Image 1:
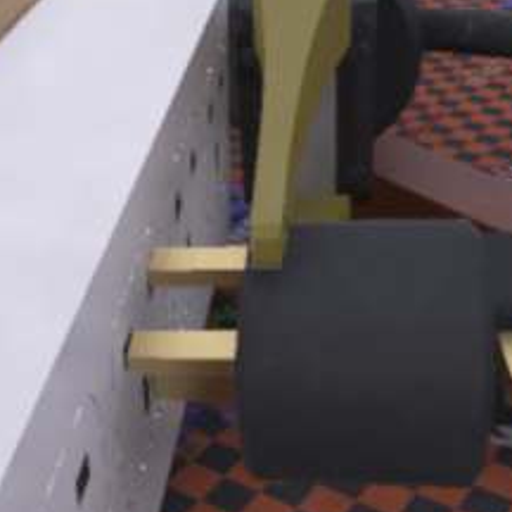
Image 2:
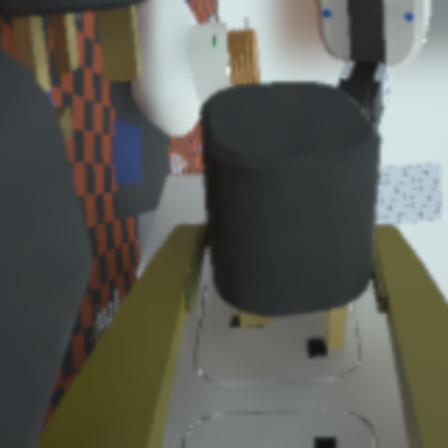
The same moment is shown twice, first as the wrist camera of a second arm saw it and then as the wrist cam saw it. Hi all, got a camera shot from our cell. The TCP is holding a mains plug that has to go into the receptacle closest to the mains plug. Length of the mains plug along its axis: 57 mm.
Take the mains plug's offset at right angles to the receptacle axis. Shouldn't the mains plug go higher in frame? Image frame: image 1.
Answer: No
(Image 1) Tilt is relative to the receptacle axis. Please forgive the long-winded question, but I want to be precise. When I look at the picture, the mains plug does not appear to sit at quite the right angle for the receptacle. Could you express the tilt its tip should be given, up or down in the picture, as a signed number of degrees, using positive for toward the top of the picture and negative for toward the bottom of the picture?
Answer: +2°
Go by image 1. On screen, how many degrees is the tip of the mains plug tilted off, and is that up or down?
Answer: 2°, down
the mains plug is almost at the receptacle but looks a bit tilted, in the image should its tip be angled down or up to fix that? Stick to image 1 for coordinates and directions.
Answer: its tip should be angled up.
